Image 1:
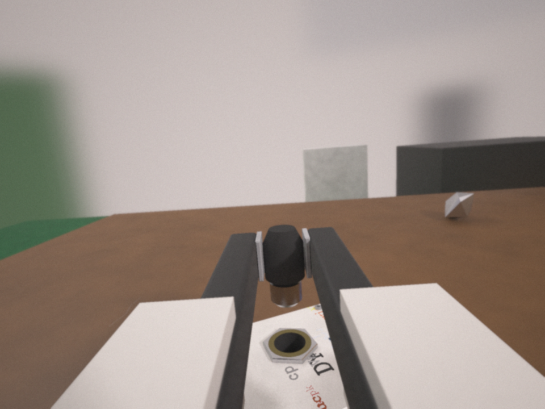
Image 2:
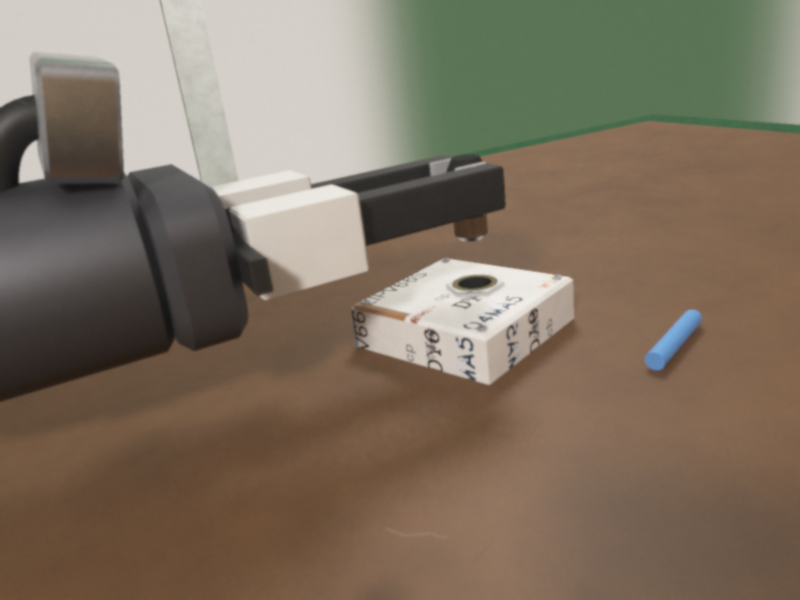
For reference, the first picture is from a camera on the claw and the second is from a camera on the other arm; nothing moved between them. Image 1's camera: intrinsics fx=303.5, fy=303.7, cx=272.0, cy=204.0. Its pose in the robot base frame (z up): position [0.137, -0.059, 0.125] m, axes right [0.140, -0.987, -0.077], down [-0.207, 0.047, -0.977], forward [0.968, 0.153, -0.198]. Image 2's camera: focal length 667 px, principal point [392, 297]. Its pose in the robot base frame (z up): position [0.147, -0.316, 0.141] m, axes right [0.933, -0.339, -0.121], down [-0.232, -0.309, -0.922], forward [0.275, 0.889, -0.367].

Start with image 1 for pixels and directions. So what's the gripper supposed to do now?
It's lined up and straight, so slide it straight in.
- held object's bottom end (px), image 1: [286, 301]
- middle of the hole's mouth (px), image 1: [289, 342]
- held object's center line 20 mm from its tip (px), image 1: [284, 264]
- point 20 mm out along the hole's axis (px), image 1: [287, 306]
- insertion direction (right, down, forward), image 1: [0.08, 0.98, 0.20]
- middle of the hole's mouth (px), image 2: [474, 282]
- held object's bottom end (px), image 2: [471, 237]
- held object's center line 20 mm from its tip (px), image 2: [468, 196]
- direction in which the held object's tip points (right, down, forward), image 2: [0.12, 0.92, 0.37]
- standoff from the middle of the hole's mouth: 22.6 mm
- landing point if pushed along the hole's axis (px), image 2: [475, 282]
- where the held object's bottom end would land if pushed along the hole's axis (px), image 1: [289, 341]
